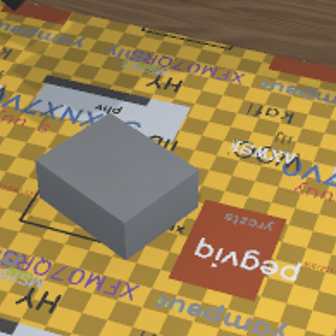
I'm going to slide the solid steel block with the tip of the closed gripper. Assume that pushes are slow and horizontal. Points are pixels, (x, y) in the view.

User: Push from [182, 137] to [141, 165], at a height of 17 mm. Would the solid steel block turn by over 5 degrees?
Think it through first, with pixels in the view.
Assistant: In the view, it goes mostly left.
The center of mass is at [117, 183].
The push's line passes through the center of mass.
Pushing left, through the center of mass, slides it with almost no turn.
Answer: No.
